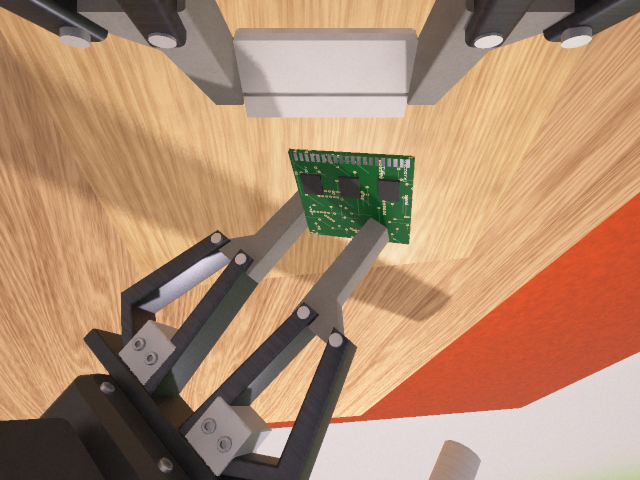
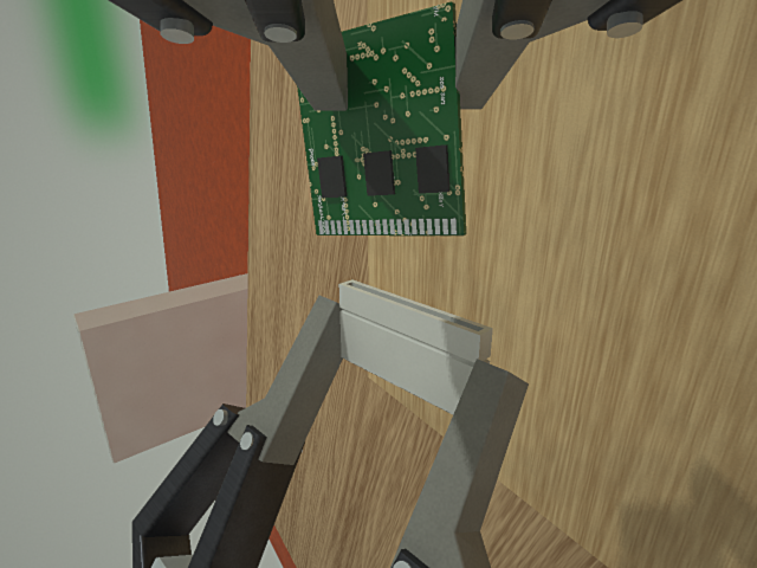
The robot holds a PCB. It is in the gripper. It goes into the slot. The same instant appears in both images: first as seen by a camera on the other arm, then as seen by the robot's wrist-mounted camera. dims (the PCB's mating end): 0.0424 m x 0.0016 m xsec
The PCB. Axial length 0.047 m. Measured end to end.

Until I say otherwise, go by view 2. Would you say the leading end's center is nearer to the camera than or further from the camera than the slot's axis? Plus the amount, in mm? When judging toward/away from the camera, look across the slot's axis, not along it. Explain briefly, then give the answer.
View 2: leading end at (384, 235), slot at (407, 303)
View 1: leading end at (349, 153), slot at (325, 112)
Let g be the gap along the axis, d the offset away from view 2's camera, and s the offset to the right in view 2
s ≈ -5.8 mm
In view 2 it looks 16.8 mm out along the axis: 0.92 g + 0.38 d + 0.01 s = 16.8
In view 1 it looks 13.0 mm out along the axis: 0.81 g - 0.44 d - 0.4 s = 13.0
Solving: g = 16.1 mm, d = 5.4 mm
Final answer: 5.4 mm further

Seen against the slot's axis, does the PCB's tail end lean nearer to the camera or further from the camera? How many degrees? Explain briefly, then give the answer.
If it were straight, the PCB would be seen about 76° from end-on
It's seen about 81° from end-on
Its tail end leans 81 - 76 = 5° further from the camera, so its leading end points nearer to the camera
Final answer: 5 deg further

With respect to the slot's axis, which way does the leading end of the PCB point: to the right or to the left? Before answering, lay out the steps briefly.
Leading end at (384, 235)
30 mm back along its center line: (373, 107)
If it were straight, that would be at (385, 106)
The difference has a component of 12.5 px to the left
At about 4.35 px/mm, that's 12.5 / 4.35 = 2.9 mm
Its tail end leans asin(2.9 / 30) = 6° that way, so its leading end points to the right
Final answer: right

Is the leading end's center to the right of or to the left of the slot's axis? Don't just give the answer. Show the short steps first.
Leading end at (384, 235), slot at (407, 303)
Gap along the axis ≈ 16.1 mm
Pushed straight in, it lands at (384, 295)
Its miss has a component of 22.6 px to the left
Scale that way ≈ 3.94 px/mm
Offset = 22.6 / 3.94 = 5.7 mm
Final answer: left

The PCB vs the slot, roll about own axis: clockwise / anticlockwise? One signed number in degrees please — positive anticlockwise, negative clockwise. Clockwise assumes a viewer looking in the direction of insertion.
13

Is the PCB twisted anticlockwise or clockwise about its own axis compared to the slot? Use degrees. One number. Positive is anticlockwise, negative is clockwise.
13

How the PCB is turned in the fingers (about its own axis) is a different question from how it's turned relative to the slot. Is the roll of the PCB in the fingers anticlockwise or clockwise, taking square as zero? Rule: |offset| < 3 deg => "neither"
clockwise
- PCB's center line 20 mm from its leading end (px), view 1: (353, 194)
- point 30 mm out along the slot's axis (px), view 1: (325, 183)
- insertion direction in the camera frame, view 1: [0.00, -0.59, -0.80]
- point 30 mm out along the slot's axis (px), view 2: (409, 181)
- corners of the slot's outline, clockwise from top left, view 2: (346, 284), (352, 282), (484, 328), (478, 331)
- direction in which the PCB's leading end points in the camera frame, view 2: [0.09, 0.96, 0.25]
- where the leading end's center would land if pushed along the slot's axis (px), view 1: (351, 112)
